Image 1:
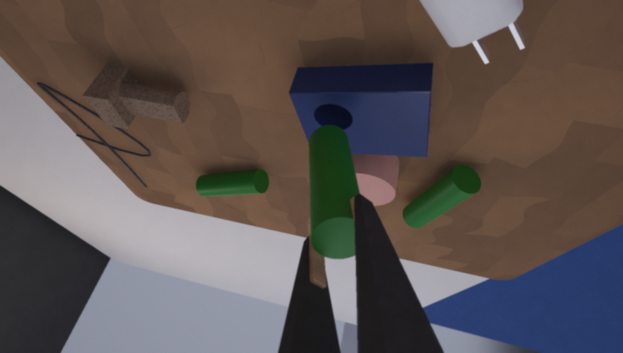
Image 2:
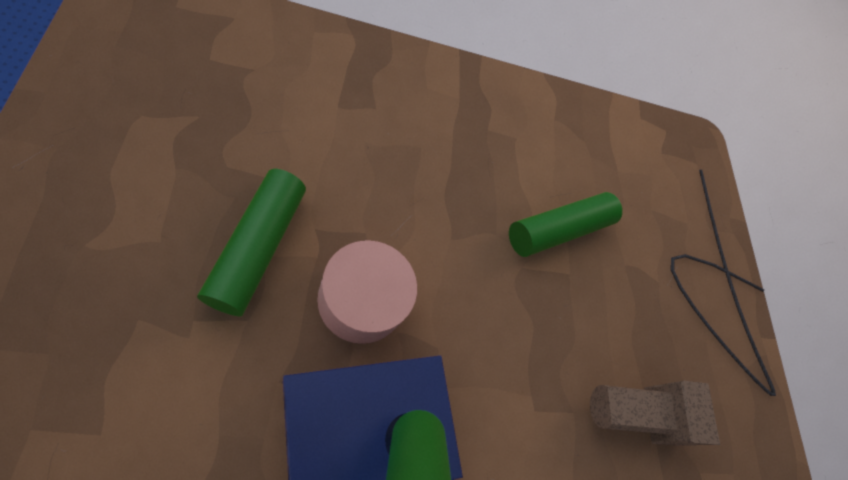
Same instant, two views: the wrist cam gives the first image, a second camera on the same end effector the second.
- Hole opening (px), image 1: (333, 117)
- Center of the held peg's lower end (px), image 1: (328, 143)
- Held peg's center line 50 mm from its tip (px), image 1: (335, 204)
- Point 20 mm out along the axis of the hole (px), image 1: (325, 147)
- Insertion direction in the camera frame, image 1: [0.23, -0.84, 0.49]
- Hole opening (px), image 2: (410, 439)
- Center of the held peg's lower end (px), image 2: (418, 436)
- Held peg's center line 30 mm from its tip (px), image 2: (418, 474)
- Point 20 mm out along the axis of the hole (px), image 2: (423, 438)
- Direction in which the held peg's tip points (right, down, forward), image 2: [0.00, 0.00, 1.00]
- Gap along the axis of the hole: 16 mm
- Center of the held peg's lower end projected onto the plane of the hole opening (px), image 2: (408, 437)
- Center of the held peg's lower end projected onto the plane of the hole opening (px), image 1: (334, 118)
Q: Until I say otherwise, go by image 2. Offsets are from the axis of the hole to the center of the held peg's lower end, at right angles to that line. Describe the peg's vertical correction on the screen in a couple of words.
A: Move it down
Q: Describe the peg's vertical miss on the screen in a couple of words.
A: Too far up
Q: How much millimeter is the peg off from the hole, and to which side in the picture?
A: 1 mm to the left
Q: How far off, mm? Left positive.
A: 1 mm
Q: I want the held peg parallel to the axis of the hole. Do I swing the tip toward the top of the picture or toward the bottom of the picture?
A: Down
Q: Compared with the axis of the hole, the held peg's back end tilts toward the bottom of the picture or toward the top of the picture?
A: Down
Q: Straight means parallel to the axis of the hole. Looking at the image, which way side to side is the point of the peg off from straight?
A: Right
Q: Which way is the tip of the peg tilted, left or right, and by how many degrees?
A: Right, 15 degrees
